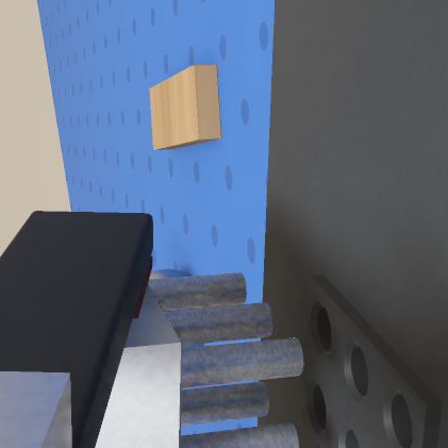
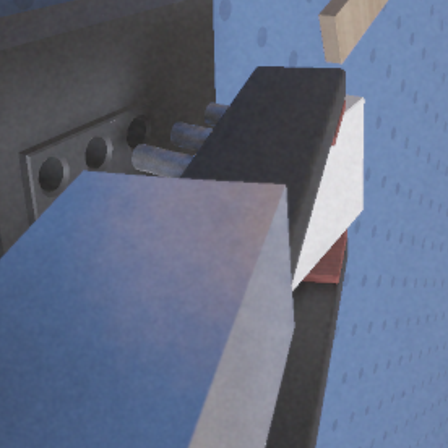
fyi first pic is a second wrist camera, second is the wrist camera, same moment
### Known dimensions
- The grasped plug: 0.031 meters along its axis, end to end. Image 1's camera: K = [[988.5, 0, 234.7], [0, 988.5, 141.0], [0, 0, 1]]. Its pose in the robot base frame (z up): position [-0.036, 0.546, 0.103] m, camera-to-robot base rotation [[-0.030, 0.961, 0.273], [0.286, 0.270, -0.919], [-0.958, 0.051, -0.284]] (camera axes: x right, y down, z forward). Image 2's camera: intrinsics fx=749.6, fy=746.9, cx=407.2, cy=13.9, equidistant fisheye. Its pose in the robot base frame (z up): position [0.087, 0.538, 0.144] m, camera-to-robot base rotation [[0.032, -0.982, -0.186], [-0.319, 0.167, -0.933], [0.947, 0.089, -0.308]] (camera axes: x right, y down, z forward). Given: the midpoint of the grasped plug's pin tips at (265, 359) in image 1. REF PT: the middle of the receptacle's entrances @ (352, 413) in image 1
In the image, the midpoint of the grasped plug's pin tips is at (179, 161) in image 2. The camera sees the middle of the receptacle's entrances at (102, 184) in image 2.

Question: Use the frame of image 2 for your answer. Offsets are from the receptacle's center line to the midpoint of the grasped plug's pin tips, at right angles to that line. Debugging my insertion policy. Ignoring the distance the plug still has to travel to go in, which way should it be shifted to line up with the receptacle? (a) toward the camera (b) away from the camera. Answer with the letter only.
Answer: a
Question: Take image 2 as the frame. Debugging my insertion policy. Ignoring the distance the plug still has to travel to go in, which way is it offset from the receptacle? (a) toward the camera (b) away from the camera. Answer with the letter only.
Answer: b
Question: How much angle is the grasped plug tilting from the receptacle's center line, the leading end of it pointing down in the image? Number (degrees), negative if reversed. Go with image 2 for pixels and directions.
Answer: -1
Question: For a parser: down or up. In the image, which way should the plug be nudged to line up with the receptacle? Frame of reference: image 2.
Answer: down
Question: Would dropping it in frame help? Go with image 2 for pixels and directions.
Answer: Yes
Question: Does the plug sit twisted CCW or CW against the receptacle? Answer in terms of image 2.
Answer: It sits twisted 3° CCW.
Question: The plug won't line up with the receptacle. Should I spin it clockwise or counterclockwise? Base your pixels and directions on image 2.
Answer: Spin it 3° clockwise.
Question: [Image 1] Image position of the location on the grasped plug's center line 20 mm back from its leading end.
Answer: (124, 373)
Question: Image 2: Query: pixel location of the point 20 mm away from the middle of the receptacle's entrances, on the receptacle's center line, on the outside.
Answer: (190, 207)
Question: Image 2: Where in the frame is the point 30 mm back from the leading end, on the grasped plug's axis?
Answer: (317, 193)
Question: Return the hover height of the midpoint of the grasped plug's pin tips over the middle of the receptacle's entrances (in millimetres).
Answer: 6 mm
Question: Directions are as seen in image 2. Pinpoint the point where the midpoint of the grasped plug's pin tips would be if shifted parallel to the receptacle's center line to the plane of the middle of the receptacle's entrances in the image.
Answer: (154, 156)
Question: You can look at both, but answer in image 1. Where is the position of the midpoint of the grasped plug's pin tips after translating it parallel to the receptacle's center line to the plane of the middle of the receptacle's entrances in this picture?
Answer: (307, 354)
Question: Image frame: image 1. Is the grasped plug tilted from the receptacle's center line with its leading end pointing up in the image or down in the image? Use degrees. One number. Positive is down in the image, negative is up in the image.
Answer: 1
